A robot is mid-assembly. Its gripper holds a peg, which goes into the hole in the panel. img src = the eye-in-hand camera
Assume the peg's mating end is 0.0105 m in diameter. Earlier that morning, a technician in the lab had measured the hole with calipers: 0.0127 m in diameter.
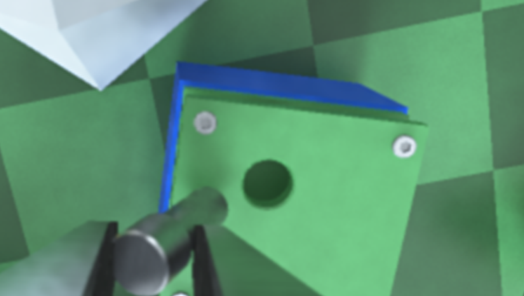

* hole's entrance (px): x=268, y=184
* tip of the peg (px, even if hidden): x=209, y=206
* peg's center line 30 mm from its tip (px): x=149, y=254
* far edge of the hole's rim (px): x=275, y=206
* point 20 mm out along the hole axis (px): x=283, y=214
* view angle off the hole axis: 21°
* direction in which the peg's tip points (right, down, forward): [0.46, -0.21, 0.86]
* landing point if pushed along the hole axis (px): x=208, y=200
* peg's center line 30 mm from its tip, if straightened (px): x=220, y=261
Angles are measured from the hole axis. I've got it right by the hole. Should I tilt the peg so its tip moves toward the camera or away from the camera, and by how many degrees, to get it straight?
Tip toward the camera, 10°
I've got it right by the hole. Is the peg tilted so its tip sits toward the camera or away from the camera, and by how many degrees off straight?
Tip away from the camera, 10°
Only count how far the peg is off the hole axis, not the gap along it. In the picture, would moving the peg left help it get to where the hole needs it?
No
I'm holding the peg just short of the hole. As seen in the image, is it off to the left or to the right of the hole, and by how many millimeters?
To the left, 15.5 mm
